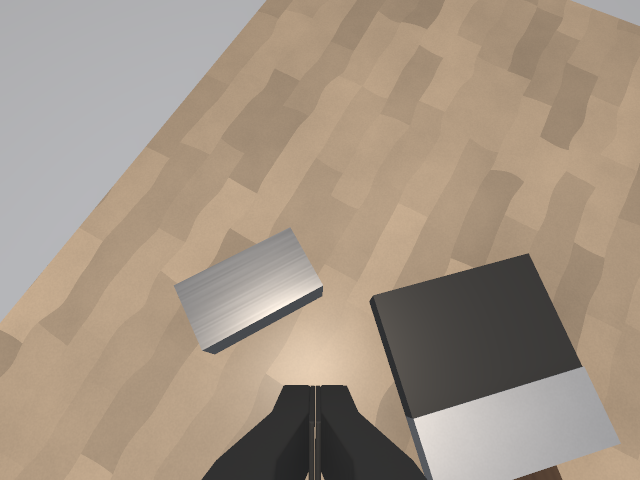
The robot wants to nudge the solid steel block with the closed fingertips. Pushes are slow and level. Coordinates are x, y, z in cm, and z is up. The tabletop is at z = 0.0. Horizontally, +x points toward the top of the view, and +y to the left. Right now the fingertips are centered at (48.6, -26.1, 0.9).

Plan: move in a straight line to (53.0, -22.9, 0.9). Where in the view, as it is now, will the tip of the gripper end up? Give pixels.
(234, 288)

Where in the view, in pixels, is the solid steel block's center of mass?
(252, 291)

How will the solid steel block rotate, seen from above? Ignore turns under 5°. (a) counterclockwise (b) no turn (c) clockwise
c
